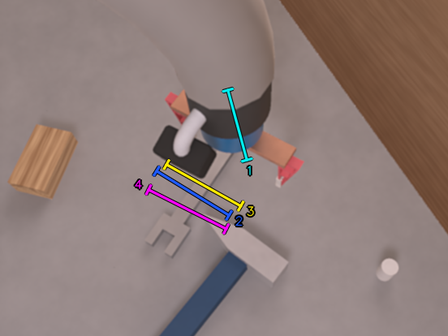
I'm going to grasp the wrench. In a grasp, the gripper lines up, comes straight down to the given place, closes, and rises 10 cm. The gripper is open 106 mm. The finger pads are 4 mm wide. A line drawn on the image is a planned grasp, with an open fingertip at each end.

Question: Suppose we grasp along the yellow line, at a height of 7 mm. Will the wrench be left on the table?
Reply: No.
